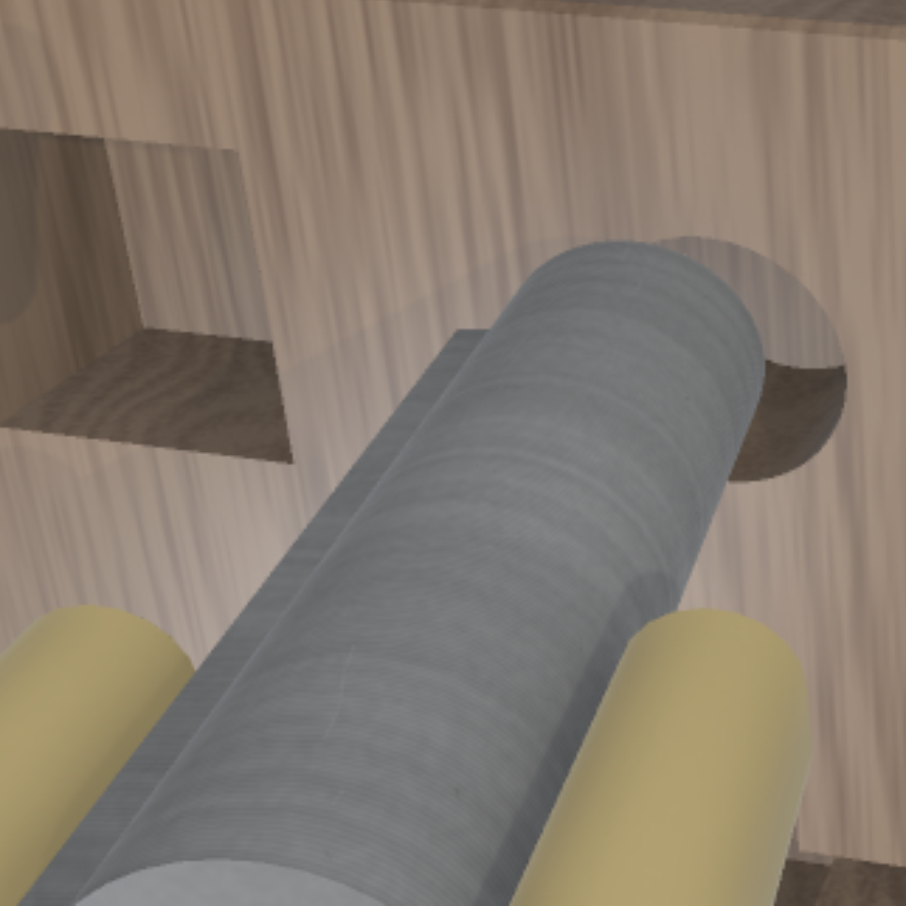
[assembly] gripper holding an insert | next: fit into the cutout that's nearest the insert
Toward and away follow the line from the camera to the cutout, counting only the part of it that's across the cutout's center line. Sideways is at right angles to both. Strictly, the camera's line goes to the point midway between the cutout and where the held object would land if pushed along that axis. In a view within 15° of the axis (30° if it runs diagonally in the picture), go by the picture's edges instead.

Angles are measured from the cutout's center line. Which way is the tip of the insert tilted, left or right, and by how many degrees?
Left, 8 degrees

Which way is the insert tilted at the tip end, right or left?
Left

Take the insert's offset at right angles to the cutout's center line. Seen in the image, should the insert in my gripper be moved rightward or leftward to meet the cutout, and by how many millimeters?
Rightward, 5.3 mm

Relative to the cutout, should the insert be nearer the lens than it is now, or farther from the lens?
Farther

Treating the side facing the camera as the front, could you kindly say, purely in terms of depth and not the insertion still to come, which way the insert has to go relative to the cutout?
Toward the back

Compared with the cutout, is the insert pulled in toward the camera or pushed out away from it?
Pulled in

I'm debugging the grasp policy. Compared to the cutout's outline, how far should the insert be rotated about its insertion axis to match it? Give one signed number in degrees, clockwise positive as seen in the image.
2°
